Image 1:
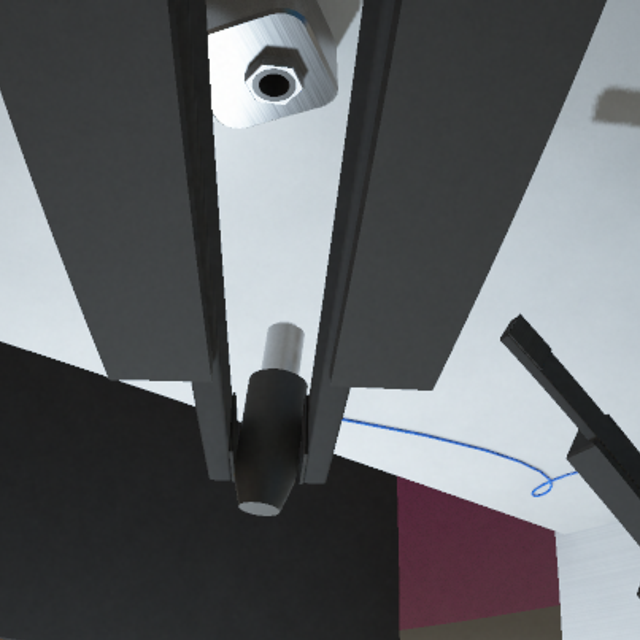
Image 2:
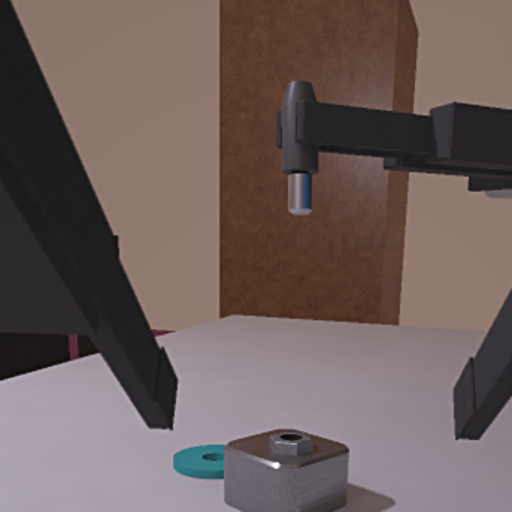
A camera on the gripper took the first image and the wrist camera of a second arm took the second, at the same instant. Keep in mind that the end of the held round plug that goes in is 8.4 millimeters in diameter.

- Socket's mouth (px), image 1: (274, 85)
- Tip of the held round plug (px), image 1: (286, 328)
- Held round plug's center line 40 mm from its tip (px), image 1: (260, 497)
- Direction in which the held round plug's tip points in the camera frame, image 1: [0.14, -0.92, 0.37]
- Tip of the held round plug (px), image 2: (300, 213)
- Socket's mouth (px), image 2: (291, 437)
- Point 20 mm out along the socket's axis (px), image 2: (292, 386)
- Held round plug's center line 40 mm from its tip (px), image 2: (300, 92)
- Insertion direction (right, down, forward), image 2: [-0.04, 0.97, 0.25]
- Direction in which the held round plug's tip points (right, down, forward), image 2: [0.00, 0.99, 0.15]
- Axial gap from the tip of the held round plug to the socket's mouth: 83.0 mm
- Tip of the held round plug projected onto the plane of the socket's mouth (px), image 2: (293, 441)
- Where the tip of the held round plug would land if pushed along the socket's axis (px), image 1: (291, 88)

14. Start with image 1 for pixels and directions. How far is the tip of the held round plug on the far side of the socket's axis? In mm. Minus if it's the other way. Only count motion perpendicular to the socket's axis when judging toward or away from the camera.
1.0

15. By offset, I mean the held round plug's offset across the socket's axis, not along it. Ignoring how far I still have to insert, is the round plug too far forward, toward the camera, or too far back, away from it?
It's too far back.

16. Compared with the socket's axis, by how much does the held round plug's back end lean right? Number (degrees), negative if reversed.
-6.2

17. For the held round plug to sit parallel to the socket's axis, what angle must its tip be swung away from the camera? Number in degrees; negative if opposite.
-0.6

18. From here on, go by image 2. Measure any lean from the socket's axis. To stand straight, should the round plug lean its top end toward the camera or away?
toward

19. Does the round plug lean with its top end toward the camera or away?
away
